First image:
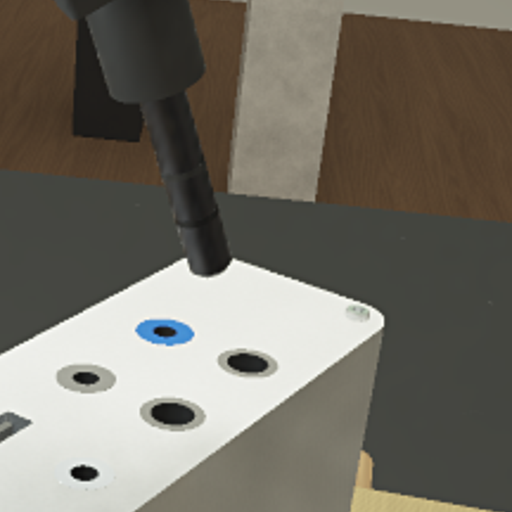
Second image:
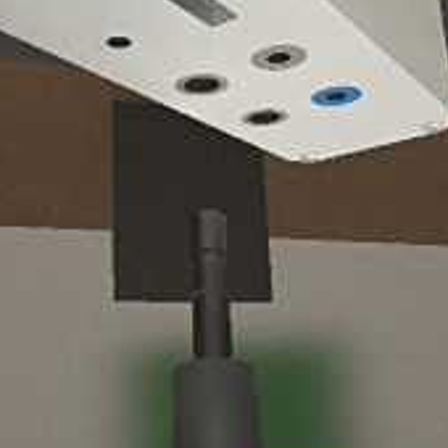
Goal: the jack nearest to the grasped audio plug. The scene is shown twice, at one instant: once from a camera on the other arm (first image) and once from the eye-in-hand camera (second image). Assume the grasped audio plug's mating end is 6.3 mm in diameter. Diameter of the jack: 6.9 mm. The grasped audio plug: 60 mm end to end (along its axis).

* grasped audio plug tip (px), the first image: (212, 269)
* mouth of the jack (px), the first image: (172, 414)
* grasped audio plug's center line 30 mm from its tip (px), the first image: (157, 78)
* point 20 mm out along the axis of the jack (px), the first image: (184, 294)
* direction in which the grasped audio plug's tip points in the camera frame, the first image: [0.24, 0.76, 0.61]
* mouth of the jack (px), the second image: (201, 85)
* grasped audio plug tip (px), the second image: (207, 214)
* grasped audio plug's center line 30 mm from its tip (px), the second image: (214, 374)
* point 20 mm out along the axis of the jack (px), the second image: (206, 189)
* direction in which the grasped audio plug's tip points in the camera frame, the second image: [-0.02, -0.80, 0.60]
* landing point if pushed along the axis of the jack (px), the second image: (201, 93)
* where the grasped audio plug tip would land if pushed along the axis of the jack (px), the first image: (196, 411)
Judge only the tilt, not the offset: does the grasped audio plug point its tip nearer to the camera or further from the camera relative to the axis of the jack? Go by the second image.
further
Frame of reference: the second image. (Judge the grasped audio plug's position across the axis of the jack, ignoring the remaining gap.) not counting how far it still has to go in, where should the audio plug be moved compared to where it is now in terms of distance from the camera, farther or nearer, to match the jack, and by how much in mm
nearer, 4.0 mm
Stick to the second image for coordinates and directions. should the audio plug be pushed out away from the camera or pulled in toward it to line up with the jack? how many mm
pulled in toward the camera, 4.0 mm
